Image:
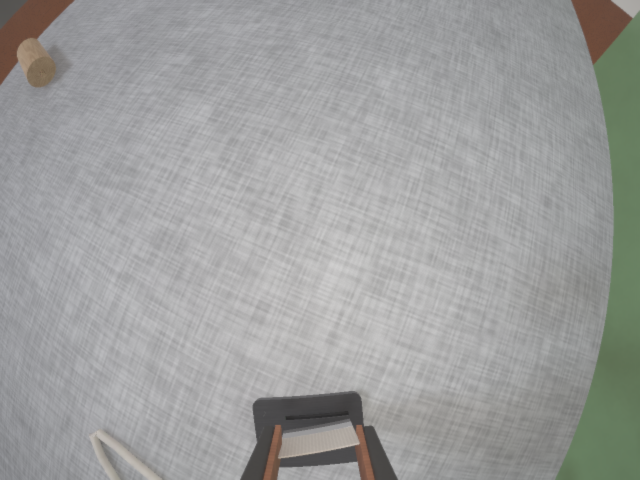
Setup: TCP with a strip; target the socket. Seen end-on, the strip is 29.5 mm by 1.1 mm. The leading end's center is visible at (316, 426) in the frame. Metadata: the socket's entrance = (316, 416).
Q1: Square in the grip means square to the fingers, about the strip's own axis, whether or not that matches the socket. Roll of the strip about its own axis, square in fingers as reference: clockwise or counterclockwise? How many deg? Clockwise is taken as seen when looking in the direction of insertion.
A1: counterclockwise, 11°
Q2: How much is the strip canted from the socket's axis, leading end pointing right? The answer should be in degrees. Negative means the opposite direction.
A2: -2
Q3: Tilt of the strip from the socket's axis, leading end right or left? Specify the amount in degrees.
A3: left, 2°
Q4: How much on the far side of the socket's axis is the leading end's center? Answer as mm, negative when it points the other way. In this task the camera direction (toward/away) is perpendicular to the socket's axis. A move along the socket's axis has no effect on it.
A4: 0
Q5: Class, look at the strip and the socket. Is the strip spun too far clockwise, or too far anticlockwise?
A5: anticlockwise
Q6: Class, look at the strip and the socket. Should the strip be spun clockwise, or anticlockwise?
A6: clockwise
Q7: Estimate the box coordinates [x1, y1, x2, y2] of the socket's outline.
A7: [285, 411, 348, 420]
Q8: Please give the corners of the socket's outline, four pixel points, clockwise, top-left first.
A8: (285, 416), (348, 411), (348, 415), (285, 420)
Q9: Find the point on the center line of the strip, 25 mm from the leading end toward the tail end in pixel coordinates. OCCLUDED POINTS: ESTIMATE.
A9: (318, 447)
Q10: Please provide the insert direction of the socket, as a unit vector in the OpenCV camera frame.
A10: [-0.01, 0.26, 0.97]
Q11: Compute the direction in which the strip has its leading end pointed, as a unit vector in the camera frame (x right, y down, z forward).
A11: [-0.04, 0.25, 0.97]
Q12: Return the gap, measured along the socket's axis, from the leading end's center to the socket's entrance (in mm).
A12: 15 mm
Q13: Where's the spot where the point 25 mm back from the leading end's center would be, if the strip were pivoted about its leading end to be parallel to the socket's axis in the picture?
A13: (316, 447)
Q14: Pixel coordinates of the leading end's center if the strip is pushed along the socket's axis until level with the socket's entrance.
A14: (316, 416)
